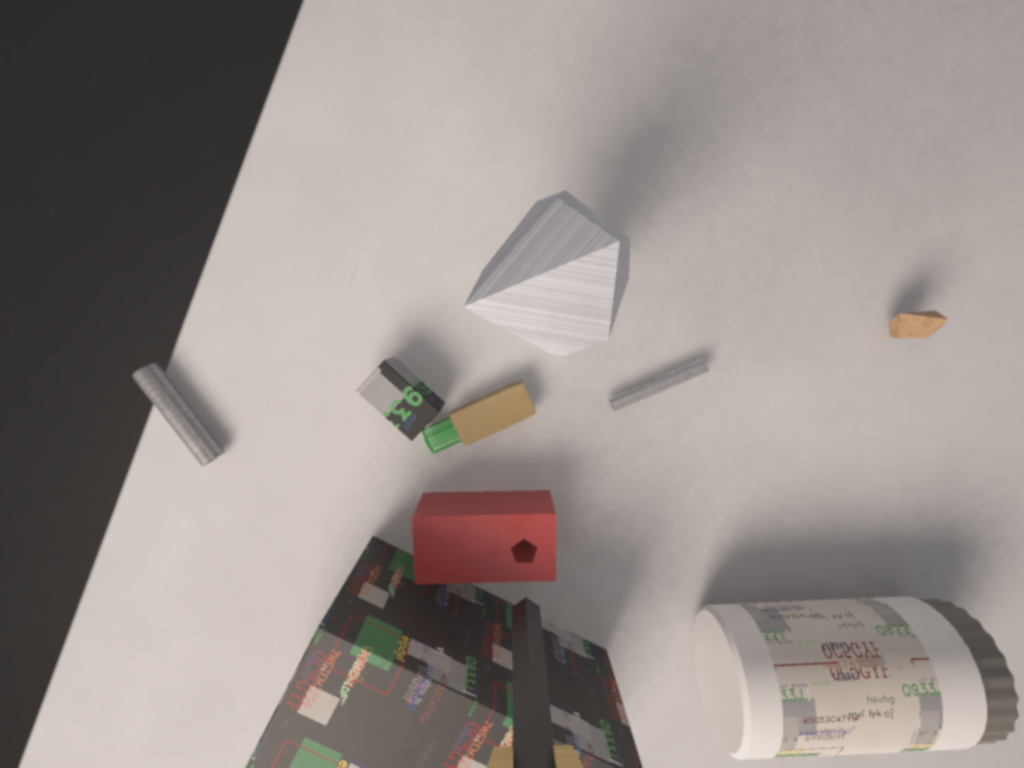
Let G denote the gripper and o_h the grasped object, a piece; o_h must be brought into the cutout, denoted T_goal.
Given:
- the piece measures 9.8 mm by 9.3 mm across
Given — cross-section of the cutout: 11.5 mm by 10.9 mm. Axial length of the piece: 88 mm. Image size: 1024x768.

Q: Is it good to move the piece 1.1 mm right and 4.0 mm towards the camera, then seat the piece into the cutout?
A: Yes. It's already straight, so go ahead.

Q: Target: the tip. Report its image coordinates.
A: x=525, y=610

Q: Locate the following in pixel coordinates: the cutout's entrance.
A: x=524, y=551

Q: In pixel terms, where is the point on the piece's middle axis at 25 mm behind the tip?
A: x=528, y=655

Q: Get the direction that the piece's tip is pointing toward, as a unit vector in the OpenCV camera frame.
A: [0.00, -0.12, 0.99]

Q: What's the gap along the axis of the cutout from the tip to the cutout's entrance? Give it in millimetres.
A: 37.3 mm

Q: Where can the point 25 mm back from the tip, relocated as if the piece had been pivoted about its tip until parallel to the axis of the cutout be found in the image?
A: x=529, y=655

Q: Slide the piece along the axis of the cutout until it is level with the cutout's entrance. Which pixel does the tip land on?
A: x=522, y=561
